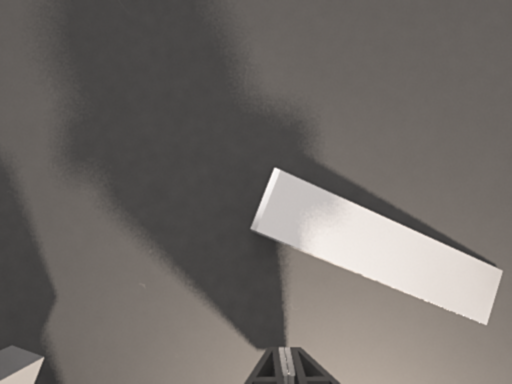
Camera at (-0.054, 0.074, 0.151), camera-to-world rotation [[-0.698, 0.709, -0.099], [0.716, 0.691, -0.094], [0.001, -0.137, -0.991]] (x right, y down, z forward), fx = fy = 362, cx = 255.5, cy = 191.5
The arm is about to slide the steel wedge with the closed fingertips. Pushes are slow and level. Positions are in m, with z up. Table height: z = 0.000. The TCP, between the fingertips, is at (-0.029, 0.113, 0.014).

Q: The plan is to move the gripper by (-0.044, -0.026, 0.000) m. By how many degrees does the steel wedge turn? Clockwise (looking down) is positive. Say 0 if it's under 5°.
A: 18
